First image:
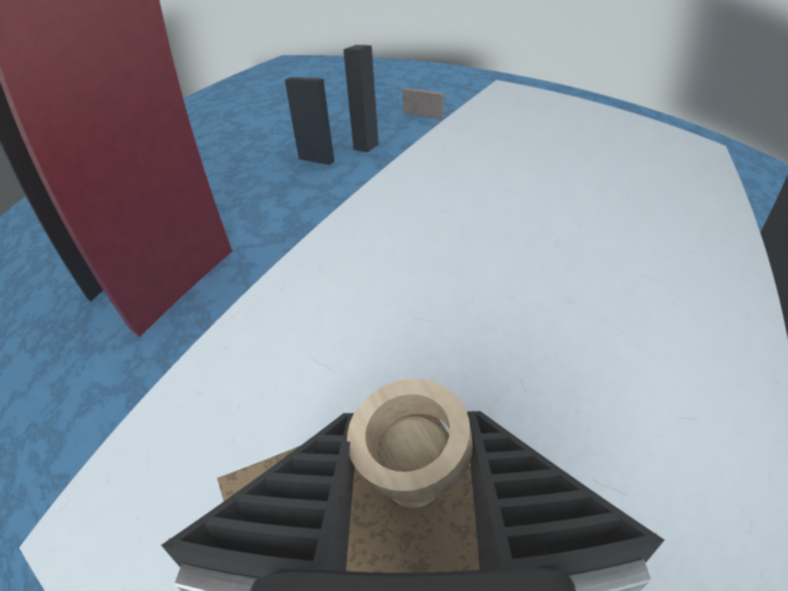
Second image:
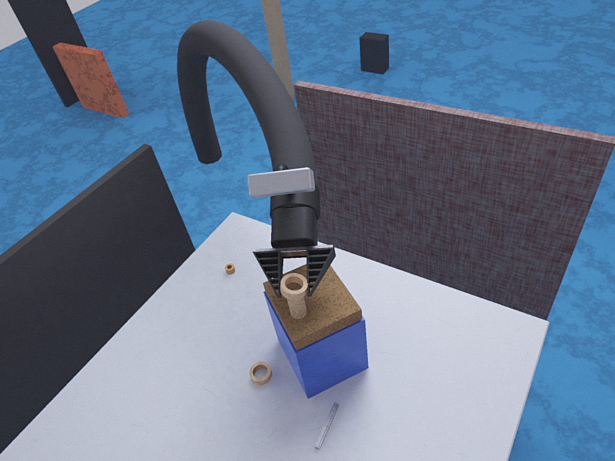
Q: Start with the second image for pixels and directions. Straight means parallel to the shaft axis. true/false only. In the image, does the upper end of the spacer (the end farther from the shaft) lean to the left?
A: false
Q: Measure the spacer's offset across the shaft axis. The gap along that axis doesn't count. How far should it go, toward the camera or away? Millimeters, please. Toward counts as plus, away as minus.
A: +3.7 mm
